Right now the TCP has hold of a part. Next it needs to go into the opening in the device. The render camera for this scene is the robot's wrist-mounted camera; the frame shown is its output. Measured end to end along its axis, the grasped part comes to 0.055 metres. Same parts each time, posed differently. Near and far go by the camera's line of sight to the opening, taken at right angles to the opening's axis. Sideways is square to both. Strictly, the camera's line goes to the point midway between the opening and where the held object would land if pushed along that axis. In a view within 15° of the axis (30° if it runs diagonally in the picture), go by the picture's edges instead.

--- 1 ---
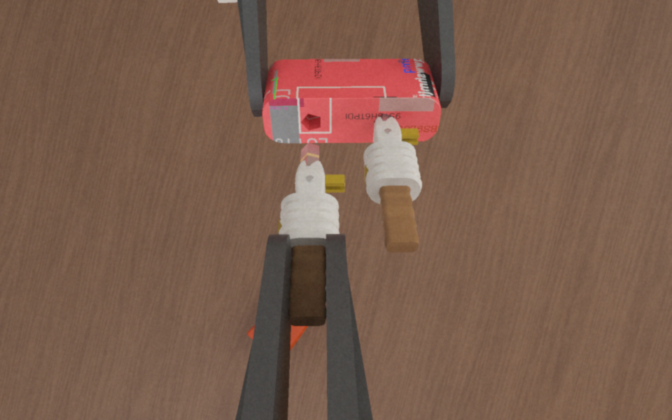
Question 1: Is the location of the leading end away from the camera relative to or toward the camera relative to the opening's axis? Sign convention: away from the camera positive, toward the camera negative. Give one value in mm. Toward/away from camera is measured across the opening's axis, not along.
0

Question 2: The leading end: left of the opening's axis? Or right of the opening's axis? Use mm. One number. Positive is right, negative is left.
0

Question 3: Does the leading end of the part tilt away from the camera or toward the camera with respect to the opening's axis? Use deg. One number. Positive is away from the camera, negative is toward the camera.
0.0

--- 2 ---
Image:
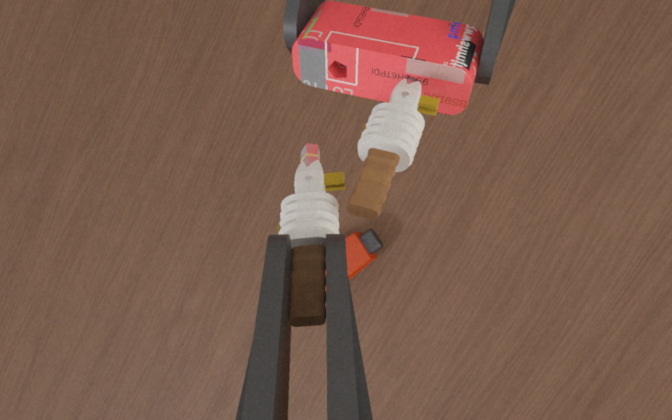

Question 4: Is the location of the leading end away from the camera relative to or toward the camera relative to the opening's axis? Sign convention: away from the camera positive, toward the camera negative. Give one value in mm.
10

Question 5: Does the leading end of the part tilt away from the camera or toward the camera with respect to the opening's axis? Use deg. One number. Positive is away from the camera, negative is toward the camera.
12.6

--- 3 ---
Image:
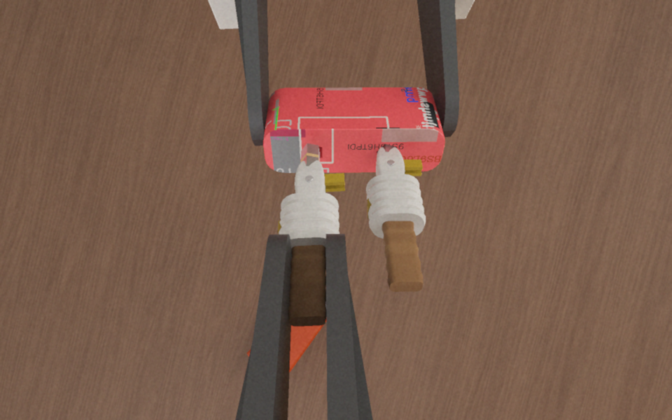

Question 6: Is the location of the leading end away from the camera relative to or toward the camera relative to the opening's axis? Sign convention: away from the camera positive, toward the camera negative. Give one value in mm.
-5

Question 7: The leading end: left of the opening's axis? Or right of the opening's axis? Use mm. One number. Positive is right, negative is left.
-1

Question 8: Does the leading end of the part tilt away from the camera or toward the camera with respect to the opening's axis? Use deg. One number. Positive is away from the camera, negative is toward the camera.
-1.0

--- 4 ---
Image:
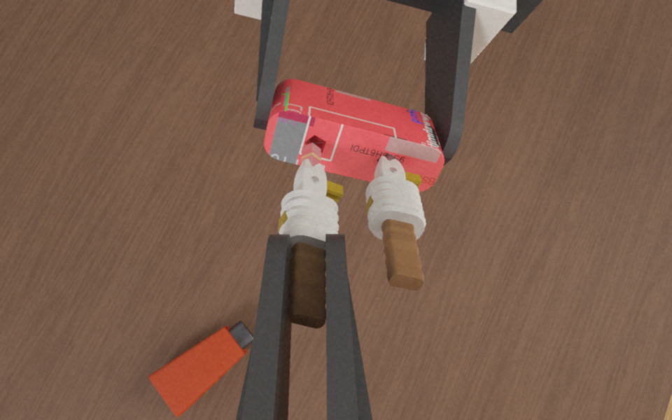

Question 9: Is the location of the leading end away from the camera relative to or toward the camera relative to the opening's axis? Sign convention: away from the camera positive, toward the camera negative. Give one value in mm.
0

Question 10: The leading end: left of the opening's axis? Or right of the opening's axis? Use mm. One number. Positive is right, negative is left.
-1

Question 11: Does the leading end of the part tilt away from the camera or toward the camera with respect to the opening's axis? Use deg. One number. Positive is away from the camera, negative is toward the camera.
-8.5

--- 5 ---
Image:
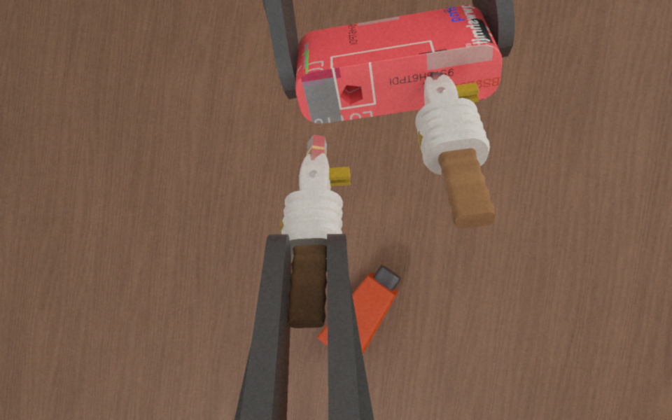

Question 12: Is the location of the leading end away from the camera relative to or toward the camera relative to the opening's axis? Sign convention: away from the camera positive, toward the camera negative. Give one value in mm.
13

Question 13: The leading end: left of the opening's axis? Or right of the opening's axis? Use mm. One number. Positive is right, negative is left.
-10

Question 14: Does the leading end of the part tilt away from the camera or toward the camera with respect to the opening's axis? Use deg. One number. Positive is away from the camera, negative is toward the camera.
-4.8

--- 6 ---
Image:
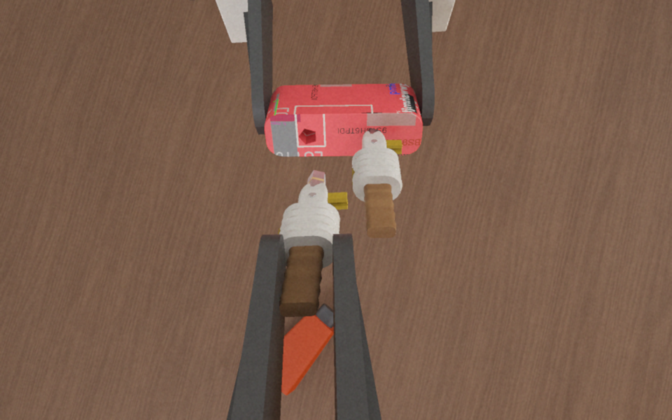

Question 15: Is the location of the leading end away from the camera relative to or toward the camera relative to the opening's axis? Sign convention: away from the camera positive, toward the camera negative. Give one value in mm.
-3

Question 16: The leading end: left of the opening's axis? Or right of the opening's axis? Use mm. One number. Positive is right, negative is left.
4

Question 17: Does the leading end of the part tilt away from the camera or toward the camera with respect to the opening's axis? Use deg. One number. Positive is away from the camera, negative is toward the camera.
7.2

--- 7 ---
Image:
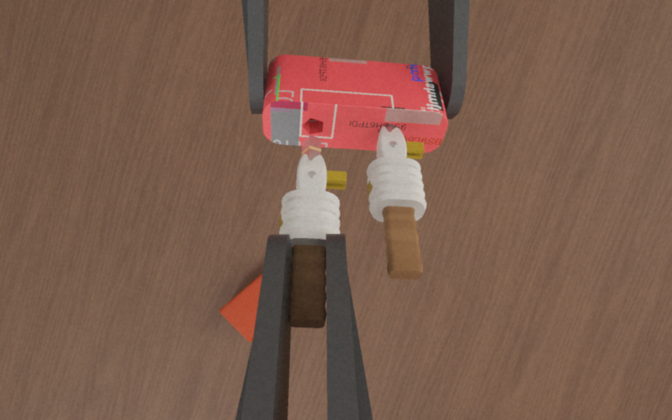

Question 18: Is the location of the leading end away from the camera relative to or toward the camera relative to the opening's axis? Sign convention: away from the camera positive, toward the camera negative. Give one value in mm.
0

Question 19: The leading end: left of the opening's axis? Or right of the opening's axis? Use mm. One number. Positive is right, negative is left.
0

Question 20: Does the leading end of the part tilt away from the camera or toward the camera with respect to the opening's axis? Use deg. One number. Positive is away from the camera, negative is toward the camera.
0.0

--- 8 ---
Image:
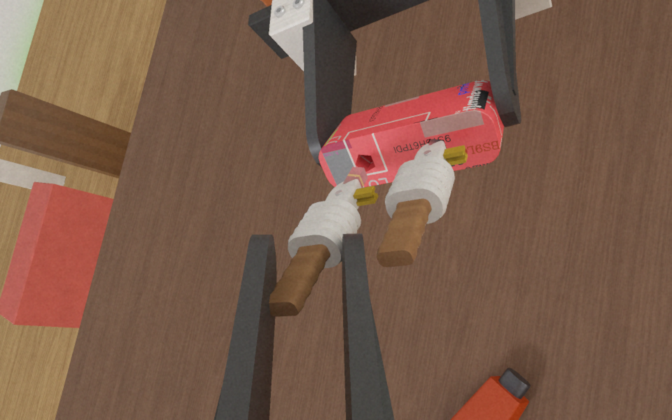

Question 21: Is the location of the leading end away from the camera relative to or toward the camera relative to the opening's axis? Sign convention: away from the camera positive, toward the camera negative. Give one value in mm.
0

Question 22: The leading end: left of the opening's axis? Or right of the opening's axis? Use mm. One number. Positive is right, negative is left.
0

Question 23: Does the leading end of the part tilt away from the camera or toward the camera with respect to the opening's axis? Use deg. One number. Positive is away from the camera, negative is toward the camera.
0.1
